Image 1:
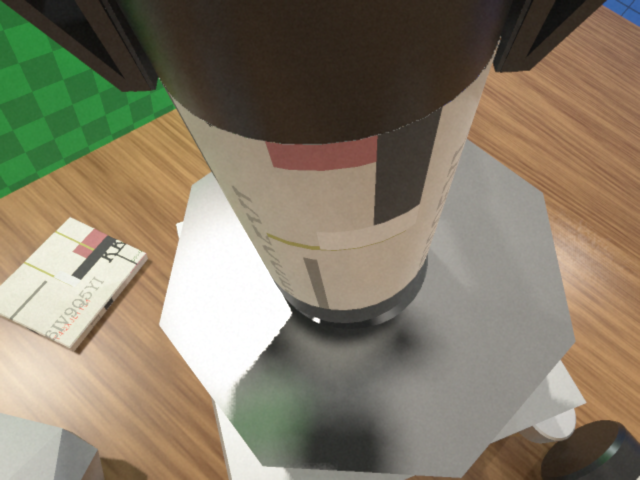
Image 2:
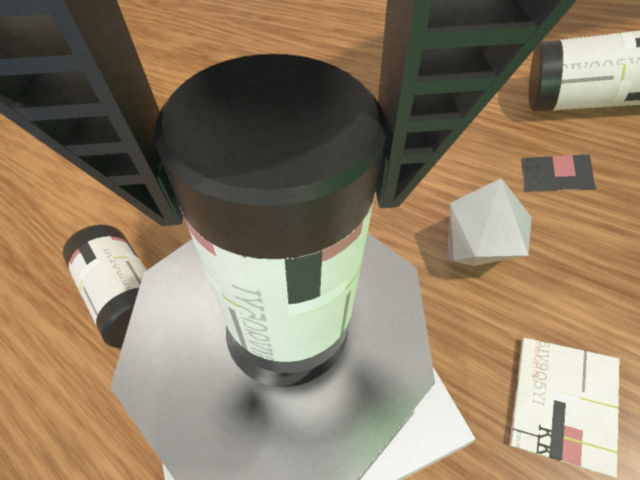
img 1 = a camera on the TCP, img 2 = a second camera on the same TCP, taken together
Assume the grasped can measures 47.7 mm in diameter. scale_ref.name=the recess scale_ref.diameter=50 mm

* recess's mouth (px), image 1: [349, 252]
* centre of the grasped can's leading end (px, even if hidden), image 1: [344, 248]
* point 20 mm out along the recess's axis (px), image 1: [350, 221]
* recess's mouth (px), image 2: [287, 324]
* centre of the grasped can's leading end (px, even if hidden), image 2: [289, 315]
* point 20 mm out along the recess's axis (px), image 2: [282, 302]
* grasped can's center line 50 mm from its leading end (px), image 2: [283, 241]
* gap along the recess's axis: 0.0057 m
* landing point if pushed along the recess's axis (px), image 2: [291, 321]
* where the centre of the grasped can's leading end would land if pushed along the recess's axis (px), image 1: [344, 256]
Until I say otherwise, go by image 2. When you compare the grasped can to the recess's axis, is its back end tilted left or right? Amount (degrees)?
right, 3°
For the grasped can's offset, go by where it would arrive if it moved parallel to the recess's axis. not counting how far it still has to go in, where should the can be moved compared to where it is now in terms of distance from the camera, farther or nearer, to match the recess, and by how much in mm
nearer, 1.1 mm
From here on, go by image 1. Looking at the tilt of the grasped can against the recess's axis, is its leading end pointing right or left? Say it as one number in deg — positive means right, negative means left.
3
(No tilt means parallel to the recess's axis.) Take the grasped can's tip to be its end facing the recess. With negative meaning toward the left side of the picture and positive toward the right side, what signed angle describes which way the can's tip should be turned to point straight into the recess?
-3°
